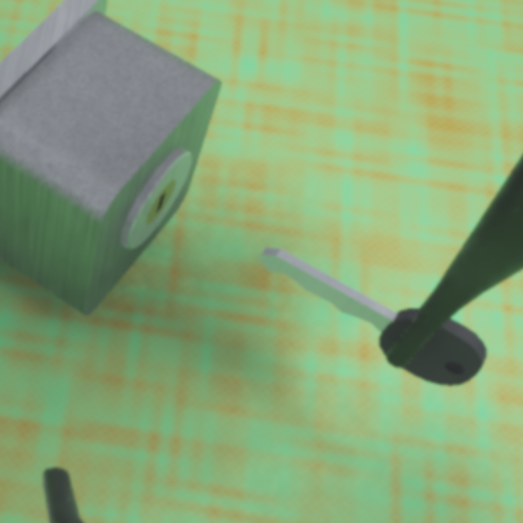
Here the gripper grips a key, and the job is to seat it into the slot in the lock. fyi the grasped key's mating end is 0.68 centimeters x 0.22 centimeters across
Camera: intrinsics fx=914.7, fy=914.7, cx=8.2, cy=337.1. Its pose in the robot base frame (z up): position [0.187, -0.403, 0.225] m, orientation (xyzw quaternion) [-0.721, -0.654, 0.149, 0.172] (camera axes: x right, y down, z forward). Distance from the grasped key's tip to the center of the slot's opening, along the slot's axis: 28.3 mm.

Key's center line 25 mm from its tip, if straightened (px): (361, 314)

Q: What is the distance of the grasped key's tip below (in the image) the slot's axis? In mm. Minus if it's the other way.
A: -2

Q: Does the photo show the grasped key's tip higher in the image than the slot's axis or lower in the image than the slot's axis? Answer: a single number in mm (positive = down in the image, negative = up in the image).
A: -2
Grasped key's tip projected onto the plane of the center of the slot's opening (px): (156, 188)

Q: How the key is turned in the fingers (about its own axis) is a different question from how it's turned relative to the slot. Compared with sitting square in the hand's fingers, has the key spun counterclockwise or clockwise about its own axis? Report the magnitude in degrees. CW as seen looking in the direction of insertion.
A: 2.3 degrees counterclockwise

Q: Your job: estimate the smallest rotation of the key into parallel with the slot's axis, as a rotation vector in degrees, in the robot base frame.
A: [1, -1, -4]
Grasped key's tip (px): (261, 253)

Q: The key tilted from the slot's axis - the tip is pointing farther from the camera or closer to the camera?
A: Closer

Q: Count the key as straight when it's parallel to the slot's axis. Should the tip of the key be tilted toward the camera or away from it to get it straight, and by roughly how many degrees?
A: Away from the camera, 3.9°
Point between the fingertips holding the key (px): (401, 351)

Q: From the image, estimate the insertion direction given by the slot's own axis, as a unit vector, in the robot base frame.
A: [-0.69, -0.72, 0.00]

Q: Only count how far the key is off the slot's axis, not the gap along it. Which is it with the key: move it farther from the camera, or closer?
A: Move it farther from the camera, 12 mm.

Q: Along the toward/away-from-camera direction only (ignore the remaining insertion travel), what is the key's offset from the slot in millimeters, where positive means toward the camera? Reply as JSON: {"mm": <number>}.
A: {"mm": 12}
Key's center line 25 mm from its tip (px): (363, 310)
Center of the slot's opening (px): (160, 202)

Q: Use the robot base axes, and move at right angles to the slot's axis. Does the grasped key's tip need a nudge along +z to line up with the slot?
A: No

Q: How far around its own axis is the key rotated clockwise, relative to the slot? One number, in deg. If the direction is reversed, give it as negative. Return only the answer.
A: +0.4
